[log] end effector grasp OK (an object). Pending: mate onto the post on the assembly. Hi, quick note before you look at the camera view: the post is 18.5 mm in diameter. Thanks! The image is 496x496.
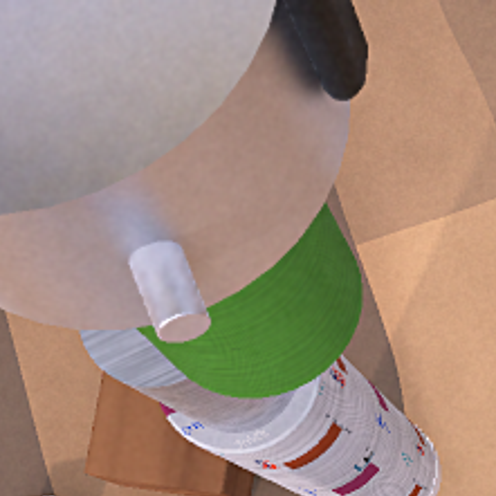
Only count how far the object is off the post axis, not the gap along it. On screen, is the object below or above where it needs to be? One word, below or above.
above

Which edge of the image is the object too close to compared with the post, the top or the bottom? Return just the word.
top

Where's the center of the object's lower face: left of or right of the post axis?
Right

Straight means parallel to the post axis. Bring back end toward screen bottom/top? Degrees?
Toward screen bottom, 7.9°

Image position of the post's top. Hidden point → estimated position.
x=153, y=312

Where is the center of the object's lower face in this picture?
x=259, y=300

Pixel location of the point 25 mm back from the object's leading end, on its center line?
x=179, y=193

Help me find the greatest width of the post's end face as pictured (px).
152

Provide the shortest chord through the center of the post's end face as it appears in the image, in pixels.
145

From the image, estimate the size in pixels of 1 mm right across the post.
8.2

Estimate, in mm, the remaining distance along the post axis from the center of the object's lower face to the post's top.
2.2 mm

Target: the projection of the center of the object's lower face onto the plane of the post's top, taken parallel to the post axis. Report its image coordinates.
x=265, y=305
